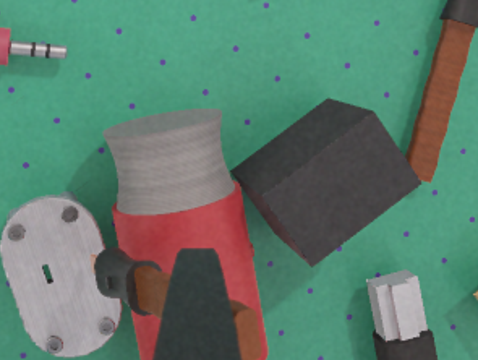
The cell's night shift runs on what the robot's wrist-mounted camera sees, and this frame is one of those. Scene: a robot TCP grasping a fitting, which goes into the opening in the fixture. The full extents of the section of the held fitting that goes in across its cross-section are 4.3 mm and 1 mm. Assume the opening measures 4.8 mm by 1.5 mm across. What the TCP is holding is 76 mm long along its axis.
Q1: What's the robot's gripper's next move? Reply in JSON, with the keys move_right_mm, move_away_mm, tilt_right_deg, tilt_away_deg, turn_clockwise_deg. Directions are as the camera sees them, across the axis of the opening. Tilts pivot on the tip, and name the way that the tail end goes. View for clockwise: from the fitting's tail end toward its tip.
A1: {"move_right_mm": -10.7, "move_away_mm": 2.2, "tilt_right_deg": -15, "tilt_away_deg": 5, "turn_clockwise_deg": -11}
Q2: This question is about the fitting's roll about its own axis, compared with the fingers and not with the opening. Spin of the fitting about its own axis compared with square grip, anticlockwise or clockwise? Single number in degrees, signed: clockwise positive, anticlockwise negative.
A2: -3
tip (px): (92,263)
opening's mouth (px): (47,274)
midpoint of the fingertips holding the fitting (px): (197,300)
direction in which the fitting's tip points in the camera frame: [-0.39, 0.04, 0.92]
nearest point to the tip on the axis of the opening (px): (48,280)
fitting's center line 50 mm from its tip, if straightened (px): (112,344)
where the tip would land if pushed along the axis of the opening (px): (91,257)
